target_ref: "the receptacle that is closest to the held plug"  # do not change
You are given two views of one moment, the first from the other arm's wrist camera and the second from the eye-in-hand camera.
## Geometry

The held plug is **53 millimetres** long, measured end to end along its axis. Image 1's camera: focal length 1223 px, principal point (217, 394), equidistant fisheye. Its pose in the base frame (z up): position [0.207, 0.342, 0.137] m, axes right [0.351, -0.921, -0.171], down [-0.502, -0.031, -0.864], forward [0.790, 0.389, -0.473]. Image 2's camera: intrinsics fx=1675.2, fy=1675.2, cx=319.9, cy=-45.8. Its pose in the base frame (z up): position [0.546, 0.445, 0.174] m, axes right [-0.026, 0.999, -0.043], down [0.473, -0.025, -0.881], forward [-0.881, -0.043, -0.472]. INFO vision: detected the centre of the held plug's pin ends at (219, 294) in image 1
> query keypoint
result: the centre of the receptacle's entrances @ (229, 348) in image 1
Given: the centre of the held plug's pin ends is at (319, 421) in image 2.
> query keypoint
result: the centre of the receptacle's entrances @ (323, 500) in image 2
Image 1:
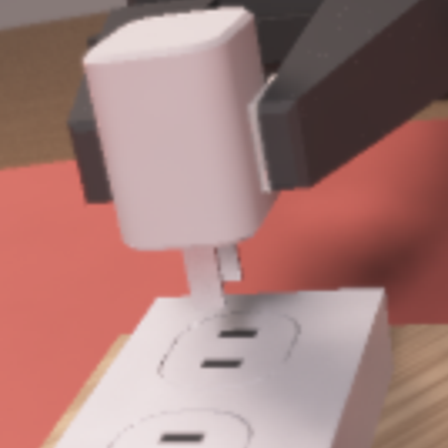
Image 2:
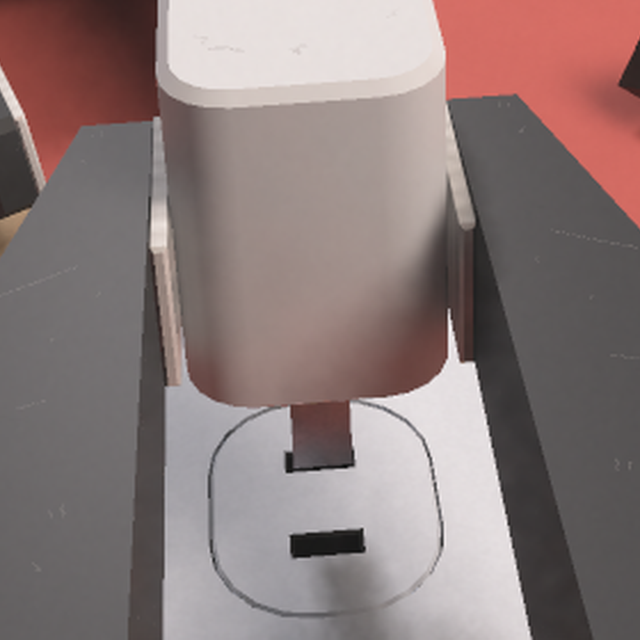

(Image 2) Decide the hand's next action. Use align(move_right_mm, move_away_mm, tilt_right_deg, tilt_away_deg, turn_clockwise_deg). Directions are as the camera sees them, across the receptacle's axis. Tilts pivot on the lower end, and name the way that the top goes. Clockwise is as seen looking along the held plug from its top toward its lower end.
align(0.0, 0.0, 0, 0, 0)
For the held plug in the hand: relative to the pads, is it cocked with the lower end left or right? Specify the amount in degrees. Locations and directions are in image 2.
0 degrees
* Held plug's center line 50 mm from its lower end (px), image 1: (172, 48)
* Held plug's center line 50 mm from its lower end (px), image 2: (296, 34)
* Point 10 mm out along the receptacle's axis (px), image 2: (319, 435)
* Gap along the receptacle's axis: 12 mm
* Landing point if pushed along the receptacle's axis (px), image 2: (323, 499)
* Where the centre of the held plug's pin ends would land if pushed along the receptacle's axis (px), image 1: (229, 348)
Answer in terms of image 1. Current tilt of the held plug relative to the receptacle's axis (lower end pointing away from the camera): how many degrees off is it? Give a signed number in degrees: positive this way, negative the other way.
0
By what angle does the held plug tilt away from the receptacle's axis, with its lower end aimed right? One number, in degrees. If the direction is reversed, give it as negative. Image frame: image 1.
0
